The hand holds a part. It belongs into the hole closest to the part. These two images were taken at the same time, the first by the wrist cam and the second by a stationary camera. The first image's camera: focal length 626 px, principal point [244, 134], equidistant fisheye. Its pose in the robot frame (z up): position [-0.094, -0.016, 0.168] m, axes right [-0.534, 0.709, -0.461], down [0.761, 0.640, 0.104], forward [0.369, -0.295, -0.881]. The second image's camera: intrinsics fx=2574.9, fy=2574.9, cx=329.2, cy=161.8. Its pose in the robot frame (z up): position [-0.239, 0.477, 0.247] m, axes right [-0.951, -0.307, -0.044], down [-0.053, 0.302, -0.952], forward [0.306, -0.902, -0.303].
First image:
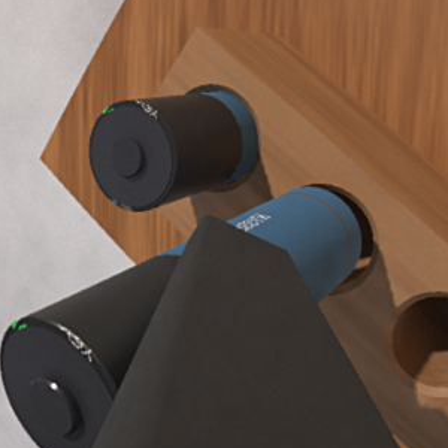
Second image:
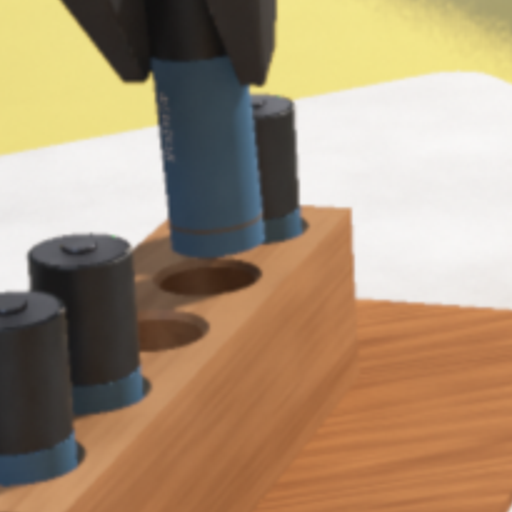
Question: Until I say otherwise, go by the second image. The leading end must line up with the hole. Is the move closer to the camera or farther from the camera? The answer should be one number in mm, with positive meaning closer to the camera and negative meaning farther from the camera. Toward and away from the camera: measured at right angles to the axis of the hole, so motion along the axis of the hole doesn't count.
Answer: 0.2
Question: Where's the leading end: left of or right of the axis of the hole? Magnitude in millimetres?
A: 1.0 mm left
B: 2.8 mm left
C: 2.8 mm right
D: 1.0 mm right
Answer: C
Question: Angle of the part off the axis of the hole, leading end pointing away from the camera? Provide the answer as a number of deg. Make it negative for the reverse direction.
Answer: -1.4
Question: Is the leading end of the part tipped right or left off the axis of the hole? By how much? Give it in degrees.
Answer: 2.3° right
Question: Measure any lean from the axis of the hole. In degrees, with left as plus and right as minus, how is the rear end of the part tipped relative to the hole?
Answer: +2.3°
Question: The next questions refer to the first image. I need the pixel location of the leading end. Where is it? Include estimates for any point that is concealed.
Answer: [312, 237]
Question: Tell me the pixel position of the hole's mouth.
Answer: [322, 240]
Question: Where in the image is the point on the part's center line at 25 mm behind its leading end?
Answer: [252, 278]
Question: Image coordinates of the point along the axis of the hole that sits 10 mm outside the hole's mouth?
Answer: [305, 253]
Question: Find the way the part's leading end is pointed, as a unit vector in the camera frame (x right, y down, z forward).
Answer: [0.49, -0.13, 0.86]
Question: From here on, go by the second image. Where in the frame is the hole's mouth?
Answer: [207, 276]
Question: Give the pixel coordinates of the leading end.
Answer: [217, 243]
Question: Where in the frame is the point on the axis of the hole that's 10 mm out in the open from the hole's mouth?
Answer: [204, 234]
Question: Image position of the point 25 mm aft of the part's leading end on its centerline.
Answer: [206, 136]
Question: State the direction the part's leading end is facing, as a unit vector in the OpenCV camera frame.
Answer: [0.09, 0.96, 0.28]
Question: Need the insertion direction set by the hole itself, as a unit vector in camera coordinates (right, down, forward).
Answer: [0.04, 0.95, 0.30]
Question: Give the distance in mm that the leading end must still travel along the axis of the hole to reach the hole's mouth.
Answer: 7.6 mm
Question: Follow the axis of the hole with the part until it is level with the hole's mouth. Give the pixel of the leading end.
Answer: [219, 275]
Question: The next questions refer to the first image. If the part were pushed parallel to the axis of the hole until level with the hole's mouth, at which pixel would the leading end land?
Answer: [325, 228]
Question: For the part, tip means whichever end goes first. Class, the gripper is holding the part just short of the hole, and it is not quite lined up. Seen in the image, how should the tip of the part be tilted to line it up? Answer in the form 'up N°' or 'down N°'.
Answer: down 1.9°
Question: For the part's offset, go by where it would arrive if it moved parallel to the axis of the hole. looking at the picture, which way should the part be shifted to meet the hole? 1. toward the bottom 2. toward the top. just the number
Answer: 1
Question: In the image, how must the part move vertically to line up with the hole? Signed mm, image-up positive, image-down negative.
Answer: -2.8 mm
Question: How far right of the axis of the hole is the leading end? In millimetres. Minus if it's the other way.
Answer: 0.6
